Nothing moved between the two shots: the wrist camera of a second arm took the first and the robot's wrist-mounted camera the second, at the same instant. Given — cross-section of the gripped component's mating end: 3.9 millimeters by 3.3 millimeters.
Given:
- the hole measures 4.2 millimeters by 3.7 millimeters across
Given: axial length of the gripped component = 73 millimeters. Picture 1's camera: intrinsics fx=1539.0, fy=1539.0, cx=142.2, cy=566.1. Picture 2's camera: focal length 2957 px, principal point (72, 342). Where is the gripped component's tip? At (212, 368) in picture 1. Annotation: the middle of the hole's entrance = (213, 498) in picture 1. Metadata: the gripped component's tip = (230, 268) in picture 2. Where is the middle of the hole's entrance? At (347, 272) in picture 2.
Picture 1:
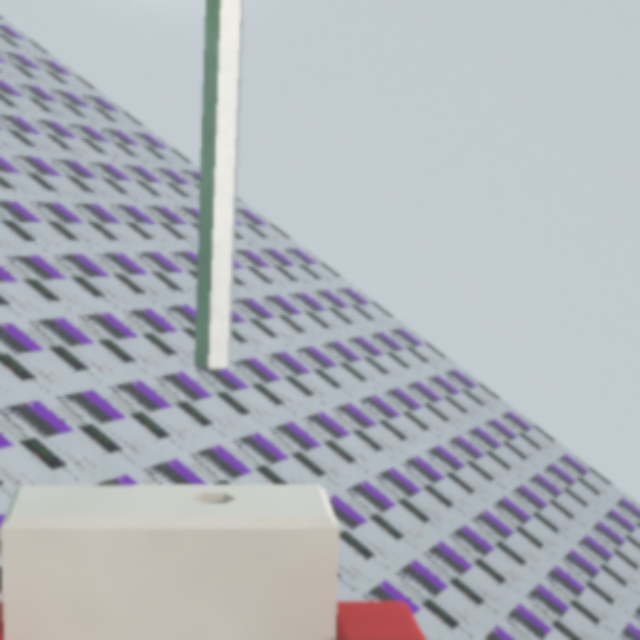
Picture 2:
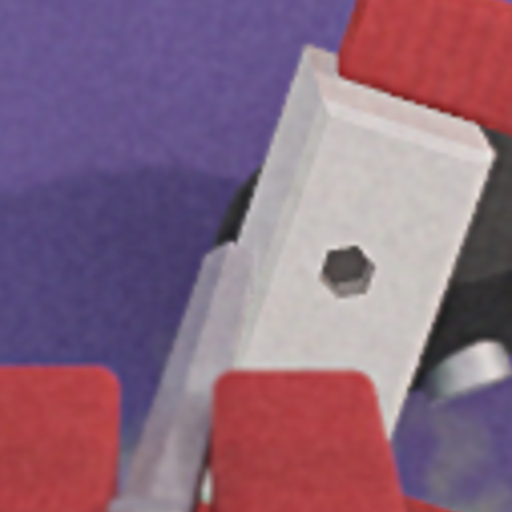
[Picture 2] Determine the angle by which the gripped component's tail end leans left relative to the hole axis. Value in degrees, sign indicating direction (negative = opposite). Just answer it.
+4

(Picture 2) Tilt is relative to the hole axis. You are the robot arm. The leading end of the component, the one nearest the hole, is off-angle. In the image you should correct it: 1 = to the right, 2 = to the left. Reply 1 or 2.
2

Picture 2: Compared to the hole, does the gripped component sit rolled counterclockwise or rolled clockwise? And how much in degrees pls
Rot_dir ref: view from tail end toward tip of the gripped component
18° counterclockwise

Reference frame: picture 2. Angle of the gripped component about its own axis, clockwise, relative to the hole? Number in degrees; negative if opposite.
-18

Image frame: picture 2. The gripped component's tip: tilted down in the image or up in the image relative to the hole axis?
Down

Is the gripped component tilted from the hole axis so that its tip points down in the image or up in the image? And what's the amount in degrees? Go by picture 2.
3° down
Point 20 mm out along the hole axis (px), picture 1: (215, 289)
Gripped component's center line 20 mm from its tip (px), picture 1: (219, 161)
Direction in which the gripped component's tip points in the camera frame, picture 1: [-0.02, 0.97, 0.23]
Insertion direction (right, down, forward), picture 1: [0.01, 0.95, 0.31]
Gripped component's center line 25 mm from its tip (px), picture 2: (208, 341)
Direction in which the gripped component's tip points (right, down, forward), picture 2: [0.10, -0.20, 0.97]
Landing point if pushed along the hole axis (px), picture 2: (227, 233)
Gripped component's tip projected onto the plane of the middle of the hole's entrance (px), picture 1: (211, 474)
